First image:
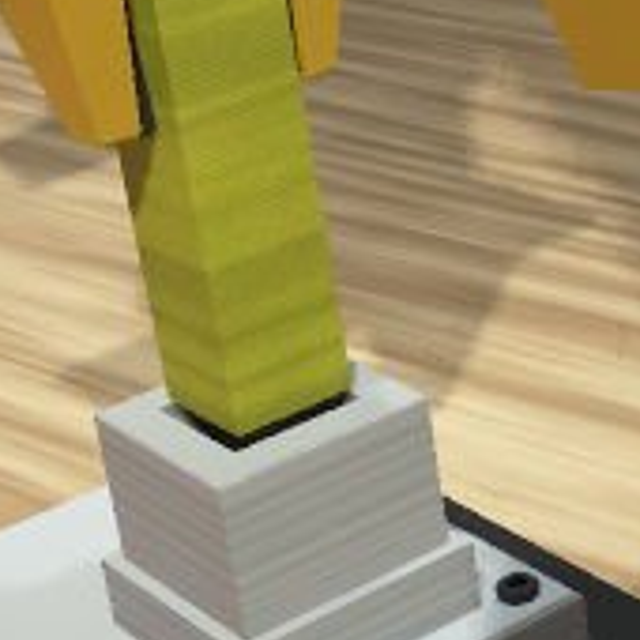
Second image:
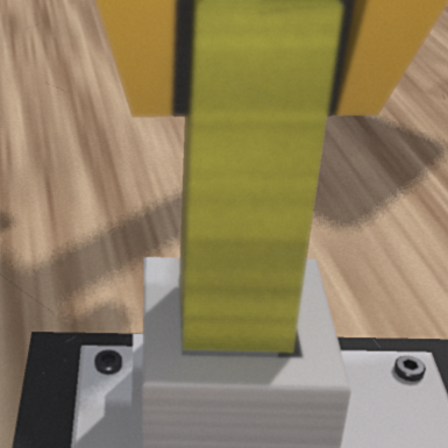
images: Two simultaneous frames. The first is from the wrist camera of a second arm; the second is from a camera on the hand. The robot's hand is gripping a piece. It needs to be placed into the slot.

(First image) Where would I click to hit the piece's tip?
[261, 398]
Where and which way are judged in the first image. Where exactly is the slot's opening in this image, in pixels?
[259, 403]
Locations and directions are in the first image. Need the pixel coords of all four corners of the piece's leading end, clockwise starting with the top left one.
[178, 403], [279, 360], [344, 392], [241, 438]
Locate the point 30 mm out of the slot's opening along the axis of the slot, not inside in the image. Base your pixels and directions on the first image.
[215, 160]
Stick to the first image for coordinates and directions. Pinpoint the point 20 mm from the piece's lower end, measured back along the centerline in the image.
[231, 238]
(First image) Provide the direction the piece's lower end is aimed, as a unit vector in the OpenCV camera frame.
[0.10, 0.92, 0.38]
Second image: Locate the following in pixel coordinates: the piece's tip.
[232, 316]
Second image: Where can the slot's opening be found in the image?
[237, 315]
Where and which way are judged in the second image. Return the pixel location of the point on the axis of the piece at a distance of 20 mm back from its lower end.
[242, 207]
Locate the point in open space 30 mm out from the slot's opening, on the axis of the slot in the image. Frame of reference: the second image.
[250, 142]
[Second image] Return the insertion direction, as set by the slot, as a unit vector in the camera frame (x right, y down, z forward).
[0.05, 0.84, 0.54]
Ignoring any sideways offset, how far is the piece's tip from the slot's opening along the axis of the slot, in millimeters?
0.3 mm
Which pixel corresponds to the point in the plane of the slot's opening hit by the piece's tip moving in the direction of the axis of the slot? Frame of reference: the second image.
[232, 317]
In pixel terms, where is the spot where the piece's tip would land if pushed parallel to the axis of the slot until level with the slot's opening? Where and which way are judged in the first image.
[261, 400]
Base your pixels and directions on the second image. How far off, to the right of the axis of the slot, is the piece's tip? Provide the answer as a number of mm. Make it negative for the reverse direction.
-0.6
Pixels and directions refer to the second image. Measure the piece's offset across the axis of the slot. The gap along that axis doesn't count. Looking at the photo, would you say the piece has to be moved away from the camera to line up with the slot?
Yes
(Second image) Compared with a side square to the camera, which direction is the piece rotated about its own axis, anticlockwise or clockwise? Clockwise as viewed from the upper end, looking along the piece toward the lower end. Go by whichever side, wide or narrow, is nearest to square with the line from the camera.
Anticlockwise
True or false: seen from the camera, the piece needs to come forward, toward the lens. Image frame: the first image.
True
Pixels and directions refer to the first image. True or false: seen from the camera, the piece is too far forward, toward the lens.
False
